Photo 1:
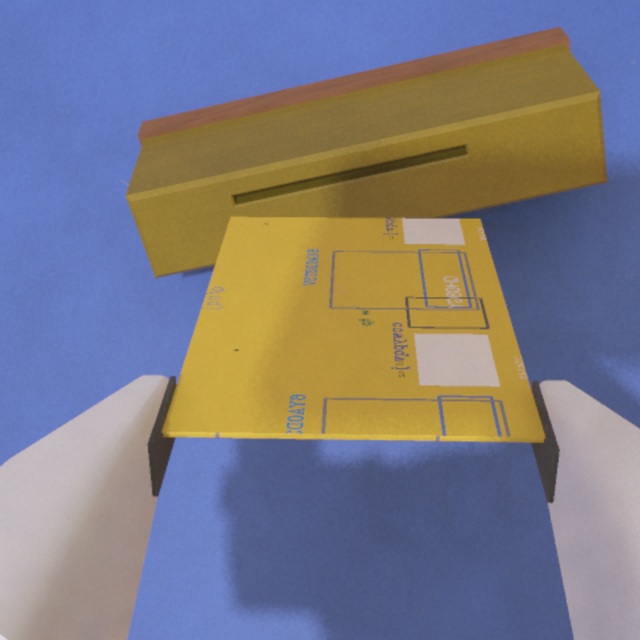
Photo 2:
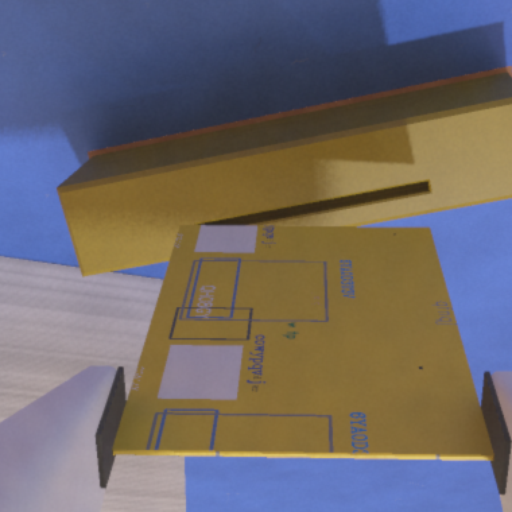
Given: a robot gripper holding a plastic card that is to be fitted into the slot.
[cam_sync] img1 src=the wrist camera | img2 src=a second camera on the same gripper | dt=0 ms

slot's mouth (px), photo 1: (349, 176)
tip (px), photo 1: (355, 219)
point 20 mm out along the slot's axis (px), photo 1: (353, 214)
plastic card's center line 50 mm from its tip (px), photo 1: (353, 323)
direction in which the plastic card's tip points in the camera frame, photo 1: [0.03, -0.45, 0.89]
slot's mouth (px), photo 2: (311, 208)
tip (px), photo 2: (304, 227)
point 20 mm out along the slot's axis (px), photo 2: (306, 232)
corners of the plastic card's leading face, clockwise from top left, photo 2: (186, 224), (423, 226), (423, 230), (186, 228)
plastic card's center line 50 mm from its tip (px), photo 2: (303, 336)
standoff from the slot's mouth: 20 mm
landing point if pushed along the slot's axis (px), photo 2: (309, 203)
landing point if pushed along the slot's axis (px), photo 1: (350, 180)
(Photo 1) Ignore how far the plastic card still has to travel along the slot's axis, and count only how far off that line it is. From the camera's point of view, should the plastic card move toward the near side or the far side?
Toward the near side.
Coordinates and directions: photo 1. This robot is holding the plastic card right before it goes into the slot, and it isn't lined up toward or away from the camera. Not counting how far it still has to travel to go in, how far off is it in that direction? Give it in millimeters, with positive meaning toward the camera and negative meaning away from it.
-1 mm
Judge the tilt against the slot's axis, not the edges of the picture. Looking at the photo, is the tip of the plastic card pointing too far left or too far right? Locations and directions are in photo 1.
It's pointing too far right.
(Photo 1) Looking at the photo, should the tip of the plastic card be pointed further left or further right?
It should be pointed further left.
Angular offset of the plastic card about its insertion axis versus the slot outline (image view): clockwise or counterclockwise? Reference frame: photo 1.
clockwise
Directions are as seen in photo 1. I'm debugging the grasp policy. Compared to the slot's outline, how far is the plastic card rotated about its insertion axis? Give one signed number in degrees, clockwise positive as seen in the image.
12°
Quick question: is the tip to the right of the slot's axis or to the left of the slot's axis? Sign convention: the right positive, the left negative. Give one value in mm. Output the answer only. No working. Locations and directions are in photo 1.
0
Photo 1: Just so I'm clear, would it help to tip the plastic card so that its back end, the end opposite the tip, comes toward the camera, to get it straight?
No
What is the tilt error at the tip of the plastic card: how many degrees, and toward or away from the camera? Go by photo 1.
6° away from the camera
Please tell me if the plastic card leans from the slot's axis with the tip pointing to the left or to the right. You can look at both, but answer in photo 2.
left
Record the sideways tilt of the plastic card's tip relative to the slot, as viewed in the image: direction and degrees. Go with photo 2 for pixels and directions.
Left, 4°
